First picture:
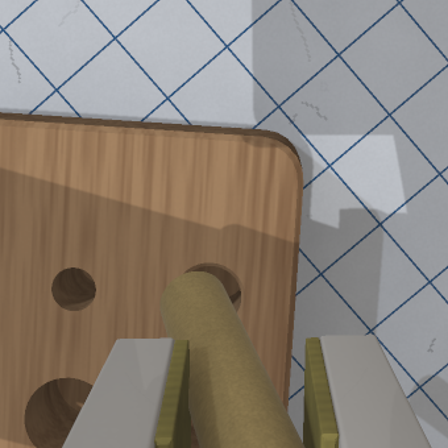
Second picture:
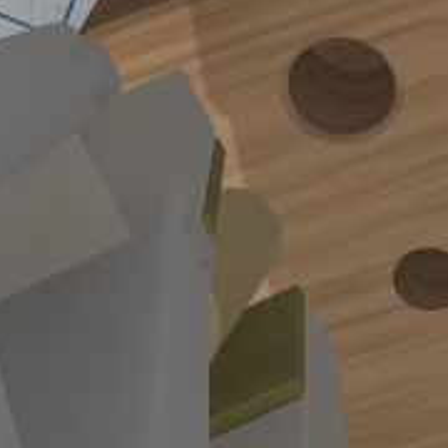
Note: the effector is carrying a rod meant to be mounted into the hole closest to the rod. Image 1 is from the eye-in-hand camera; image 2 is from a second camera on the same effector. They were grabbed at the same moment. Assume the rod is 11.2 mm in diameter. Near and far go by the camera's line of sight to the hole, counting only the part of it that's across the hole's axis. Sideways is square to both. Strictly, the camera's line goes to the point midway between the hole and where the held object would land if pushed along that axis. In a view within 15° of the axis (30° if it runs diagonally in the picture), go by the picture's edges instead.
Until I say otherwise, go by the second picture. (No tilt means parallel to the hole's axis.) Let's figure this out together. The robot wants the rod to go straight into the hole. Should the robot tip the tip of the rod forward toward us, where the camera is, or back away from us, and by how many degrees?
Forward toward us, 22 degrees.
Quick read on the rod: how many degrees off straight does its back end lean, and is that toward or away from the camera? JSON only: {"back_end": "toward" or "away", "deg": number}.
{"back_end": "toward", "deg": 22}
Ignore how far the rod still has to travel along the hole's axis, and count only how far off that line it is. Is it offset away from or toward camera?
Away
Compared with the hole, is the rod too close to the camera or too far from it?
Too far
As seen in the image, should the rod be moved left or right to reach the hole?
Right
